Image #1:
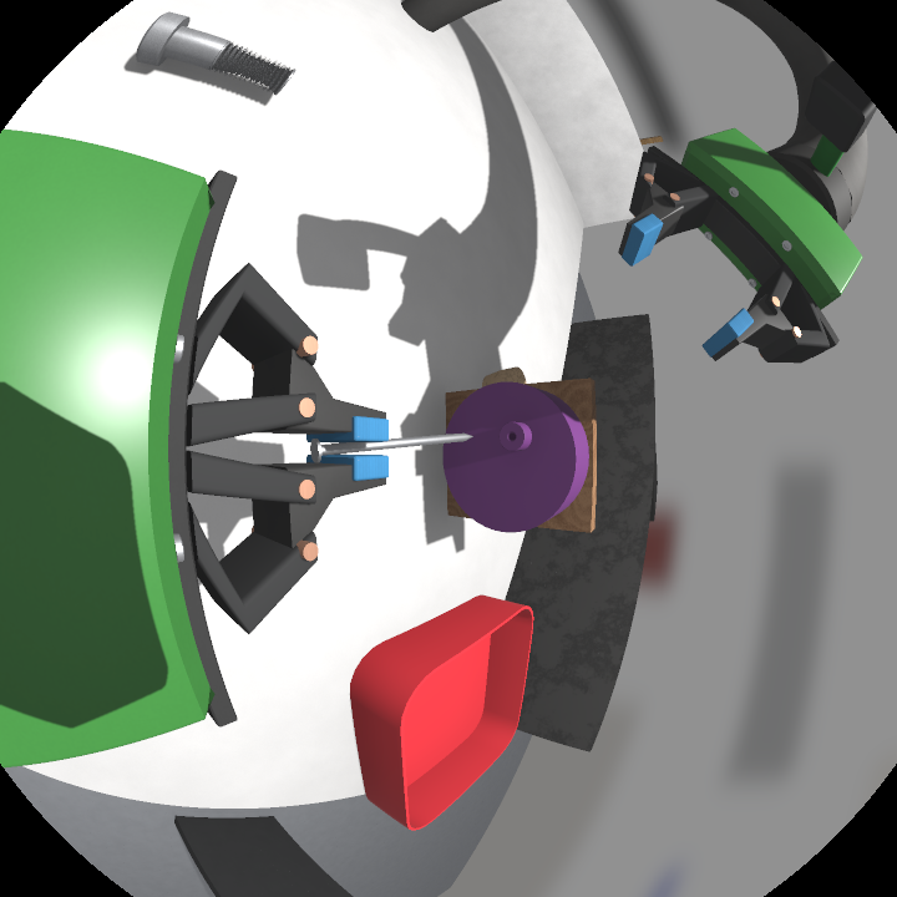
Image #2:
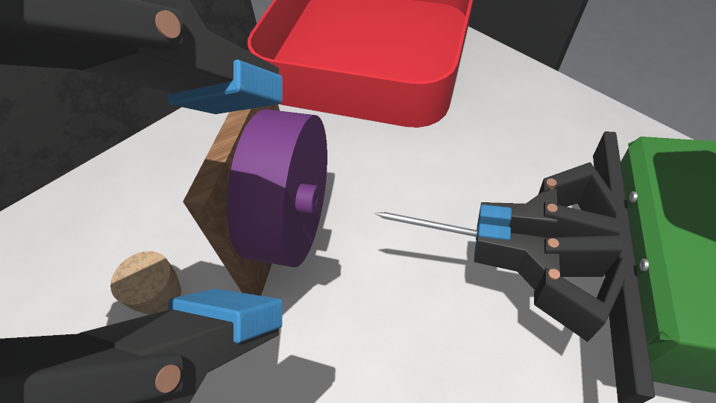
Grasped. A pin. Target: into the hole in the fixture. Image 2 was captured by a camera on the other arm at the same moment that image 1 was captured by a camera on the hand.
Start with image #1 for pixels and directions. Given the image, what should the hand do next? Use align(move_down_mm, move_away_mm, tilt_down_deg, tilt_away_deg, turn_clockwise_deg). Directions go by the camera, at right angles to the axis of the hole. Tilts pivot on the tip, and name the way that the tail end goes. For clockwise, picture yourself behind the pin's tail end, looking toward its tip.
align(0.1, -3.7, -3, -10, 0)
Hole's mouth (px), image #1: [511, 436]
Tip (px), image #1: [472, 436]
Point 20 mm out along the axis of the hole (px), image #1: [491, 436]
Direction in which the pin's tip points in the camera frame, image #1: [0.74, -0.08, 0.67]
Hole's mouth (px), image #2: [315, 200]
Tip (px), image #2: [374, 213]
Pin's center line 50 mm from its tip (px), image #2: [474, 233]
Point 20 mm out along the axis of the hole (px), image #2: [356, 206]
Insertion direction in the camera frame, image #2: [-0.98, -0.14, 0.14]
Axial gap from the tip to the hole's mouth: 0.029 m
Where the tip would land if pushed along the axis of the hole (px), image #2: [316, 204]
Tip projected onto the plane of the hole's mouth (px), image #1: [505, 436]
